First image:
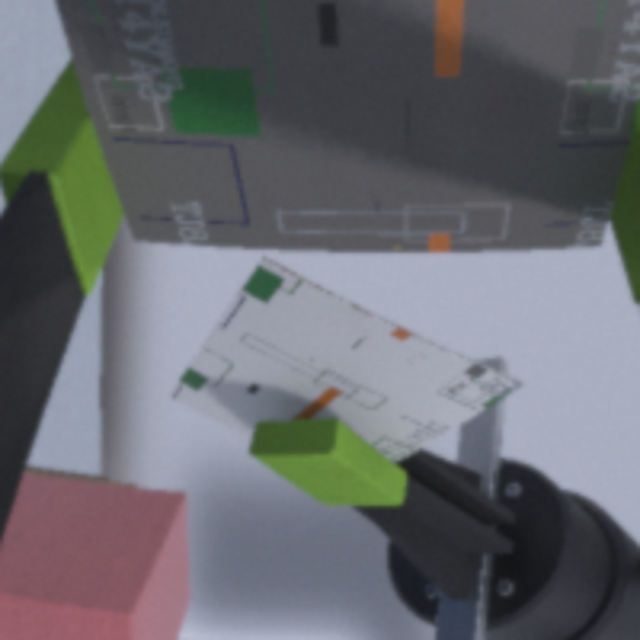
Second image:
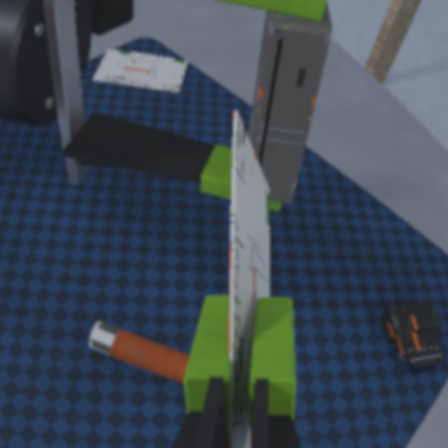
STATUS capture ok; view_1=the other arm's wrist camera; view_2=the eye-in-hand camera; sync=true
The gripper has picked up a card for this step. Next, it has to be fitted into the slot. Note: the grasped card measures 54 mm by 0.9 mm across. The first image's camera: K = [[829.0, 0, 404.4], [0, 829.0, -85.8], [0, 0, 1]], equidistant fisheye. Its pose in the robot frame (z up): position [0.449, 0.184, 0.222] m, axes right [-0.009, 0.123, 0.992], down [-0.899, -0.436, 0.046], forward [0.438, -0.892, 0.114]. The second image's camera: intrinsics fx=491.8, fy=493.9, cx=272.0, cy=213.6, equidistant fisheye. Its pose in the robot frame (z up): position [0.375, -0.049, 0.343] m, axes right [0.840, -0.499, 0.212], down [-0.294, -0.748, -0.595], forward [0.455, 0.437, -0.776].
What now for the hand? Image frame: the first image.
Tilt the card's tail end 24° to the right and 6° toward the viewer, pivoting on its tip. Turn it 16° clockwise, as seen from its tail end. Shift the card 0.1 cm to the right and 0.3 cm away from the viewer. Then guide it straight in.
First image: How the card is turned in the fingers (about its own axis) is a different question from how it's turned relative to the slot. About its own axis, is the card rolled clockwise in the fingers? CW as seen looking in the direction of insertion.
no
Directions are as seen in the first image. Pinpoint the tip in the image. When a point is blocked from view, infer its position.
(396, 325)
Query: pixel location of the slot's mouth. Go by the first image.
(399, 237)
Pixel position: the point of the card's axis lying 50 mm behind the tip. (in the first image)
(305, 405)
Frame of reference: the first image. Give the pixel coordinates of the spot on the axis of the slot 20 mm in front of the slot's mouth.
(400, 301)
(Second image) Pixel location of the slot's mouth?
(268, 111)
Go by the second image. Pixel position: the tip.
(254, 155)
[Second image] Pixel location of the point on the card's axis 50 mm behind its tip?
(253, 326)
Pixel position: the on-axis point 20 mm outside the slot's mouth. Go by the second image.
(266, 149)
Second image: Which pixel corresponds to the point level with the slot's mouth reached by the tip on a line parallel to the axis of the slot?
(257, 111)
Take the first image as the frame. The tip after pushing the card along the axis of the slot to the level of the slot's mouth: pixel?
(395, 254)
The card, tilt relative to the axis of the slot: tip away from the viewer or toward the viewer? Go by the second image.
toward
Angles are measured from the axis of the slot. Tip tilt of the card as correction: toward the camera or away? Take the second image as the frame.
As correction, the tip should be tilted 25° away from the camera.
